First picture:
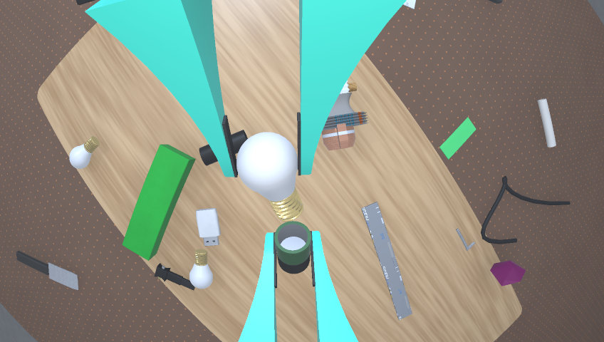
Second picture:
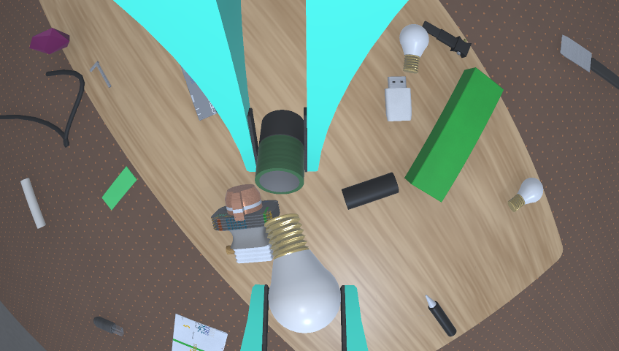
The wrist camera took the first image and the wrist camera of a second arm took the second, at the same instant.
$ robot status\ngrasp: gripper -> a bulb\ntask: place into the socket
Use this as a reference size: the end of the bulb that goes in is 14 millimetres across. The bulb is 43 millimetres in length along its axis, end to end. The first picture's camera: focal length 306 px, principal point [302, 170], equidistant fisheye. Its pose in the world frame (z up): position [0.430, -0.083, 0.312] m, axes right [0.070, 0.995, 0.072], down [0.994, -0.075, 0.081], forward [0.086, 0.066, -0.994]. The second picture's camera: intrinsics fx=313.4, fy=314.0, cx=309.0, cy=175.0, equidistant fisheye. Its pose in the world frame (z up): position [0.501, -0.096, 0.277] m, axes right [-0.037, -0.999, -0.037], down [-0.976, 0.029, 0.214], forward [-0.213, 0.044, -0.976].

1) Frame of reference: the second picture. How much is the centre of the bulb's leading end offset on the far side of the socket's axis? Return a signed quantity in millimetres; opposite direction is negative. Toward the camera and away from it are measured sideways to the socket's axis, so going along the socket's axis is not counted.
7.8
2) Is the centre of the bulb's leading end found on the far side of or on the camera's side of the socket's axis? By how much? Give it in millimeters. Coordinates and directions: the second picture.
far side, 7.8 mm
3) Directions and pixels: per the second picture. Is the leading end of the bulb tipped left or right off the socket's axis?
left
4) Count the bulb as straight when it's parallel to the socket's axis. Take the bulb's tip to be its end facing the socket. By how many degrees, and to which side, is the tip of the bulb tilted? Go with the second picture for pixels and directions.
18° to the left
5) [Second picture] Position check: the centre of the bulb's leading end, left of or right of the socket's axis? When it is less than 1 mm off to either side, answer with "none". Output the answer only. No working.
right
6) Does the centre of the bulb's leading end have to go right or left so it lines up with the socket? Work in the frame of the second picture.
left
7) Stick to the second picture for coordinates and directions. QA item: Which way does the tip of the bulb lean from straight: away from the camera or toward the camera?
The tip leans 11° toward the camera.
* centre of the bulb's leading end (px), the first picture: [290, 211]
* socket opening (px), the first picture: [292, 236]
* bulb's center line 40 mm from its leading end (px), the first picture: [258, 143]
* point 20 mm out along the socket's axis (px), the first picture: [291, 215]
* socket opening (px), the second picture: [279, 182]
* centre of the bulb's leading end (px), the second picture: [281, 219]
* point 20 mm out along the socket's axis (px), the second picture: [276, 232]
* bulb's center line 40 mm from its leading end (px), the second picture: [312, 323]
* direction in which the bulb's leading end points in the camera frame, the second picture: [-0.29, -0.90, 0.33]
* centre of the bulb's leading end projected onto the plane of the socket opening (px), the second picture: [282, 192]
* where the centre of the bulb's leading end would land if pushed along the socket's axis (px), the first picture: [291, 223]
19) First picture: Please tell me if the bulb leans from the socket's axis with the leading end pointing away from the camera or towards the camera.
towards
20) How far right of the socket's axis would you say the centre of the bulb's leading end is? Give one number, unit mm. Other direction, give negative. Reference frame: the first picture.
-0.5
